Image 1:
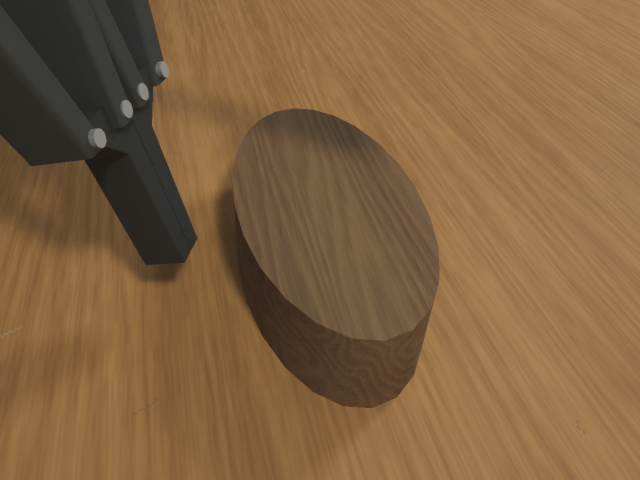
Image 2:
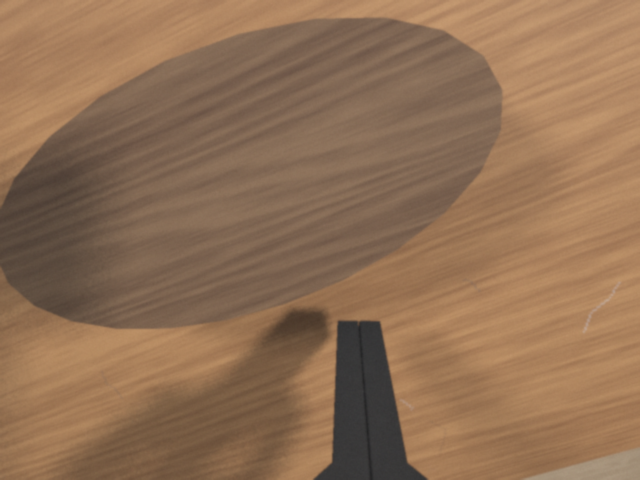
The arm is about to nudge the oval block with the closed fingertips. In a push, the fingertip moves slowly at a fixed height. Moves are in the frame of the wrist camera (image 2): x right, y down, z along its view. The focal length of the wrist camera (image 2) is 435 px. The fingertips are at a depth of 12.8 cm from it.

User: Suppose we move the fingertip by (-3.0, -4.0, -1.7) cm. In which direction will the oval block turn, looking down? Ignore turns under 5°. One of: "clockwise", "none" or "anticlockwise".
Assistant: none
